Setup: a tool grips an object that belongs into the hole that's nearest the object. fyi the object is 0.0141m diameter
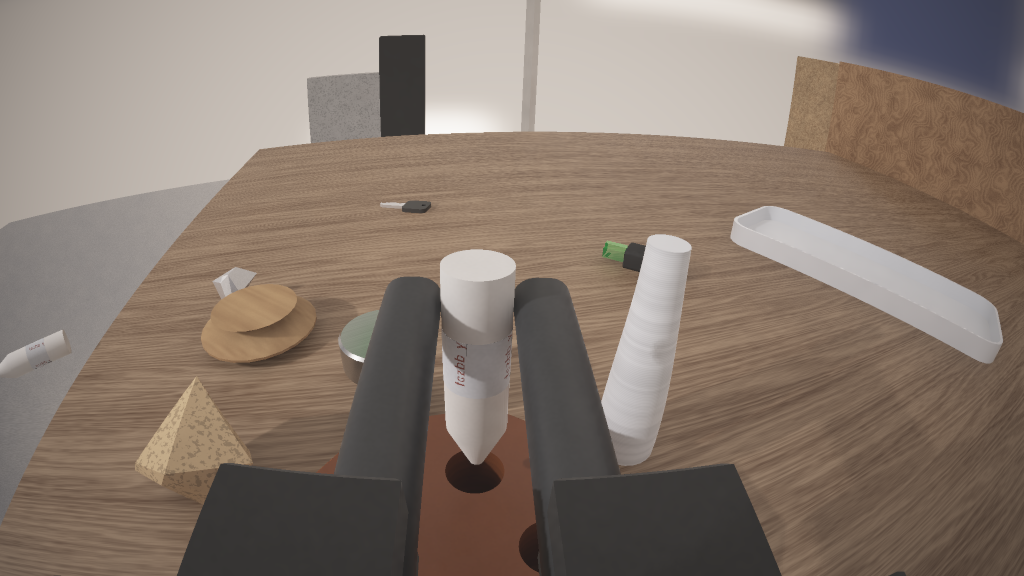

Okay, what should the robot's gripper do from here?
Shift the object 2.3 mm away from the viewer. Then push it straight in.
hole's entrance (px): (474, 470)
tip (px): (476, 459)
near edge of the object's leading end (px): (476, 464)
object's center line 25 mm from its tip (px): (476, 382)
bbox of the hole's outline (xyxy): [445, 448, 504, 493]
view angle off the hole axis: 39 deg
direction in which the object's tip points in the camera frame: [-0.04, 0.89, 0.46]
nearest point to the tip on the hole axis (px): (474, 452)
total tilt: 1 deg
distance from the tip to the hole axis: 2.3 mm
